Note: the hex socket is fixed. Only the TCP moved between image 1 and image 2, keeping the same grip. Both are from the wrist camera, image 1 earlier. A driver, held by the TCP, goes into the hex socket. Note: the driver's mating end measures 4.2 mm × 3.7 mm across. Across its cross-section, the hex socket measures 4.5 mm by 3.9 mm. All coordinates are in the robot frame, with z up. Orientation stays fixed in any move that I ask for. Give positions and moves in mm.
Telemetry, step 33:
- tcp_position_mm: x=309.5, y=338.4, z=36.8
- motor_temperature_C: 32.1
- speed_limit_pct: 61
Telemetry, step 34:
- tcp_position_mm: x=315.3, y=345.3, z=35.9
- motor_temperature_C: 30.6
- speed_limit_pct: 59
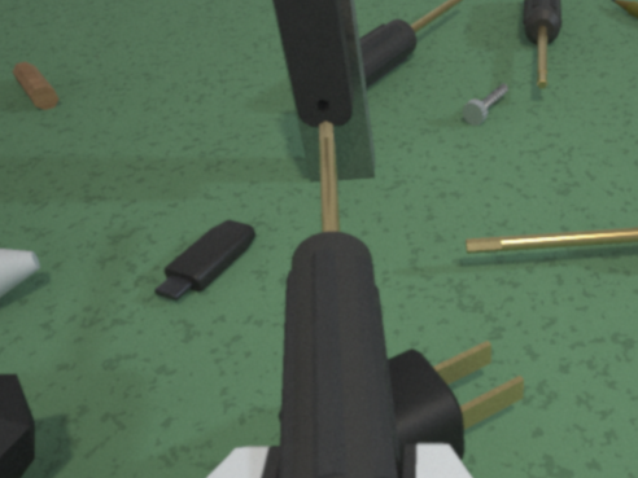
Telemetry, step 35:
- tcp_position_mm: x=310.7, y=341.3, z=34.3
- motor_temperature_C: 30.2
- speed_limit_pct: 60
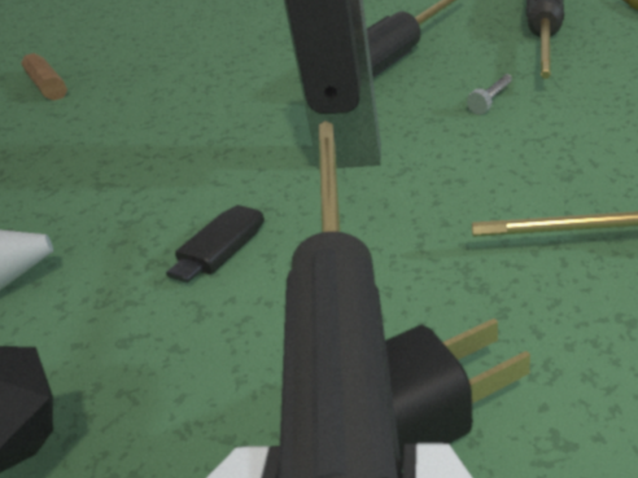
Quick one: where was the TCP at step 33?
x=309.5, y=338.4, z=36.8
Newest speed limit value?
60%
